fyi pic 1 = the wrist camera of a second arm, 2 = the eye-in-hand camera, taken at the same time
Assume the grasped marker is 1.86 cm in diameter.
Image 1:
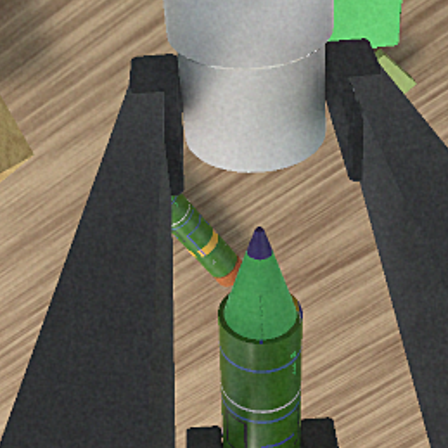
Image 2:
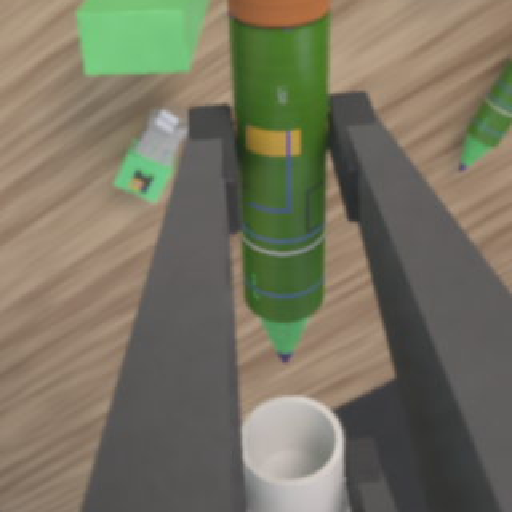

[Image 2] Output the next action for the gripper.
Tilt the grasped marker's tail end 2° left, pivoting on its leading end. Move the grasped marker 2.2 mm to the near side. Then slide it straight in.
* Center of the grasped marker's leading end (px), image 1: (259, 229)
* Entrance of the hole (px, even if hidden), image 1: (255, 130)
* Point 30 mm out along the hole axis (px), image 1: (261, 251)
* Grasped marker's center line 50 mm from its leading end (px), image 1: (261, 401)
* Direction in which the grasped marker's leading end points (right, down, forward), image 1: [-0.04, -0.90, -0.43]
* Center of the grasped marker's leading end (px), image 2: (284, 360)
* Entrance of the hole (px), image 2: (290, 438)
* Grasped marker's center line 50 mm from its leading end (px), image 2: (282, 197)
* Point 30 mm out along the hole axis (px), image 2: (284, 355)
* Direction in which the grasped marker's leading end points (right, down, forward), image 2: [0.03, 0.85, 0.52]
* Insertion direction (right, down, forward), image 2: [0.07, 0.87, 0.49]
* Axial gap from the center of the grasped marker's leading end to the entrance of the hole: 26.0 mm
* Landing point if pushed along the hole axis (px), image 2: (290, 431)
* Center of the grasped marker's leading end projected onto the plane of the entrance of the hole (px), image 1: (253, 124)
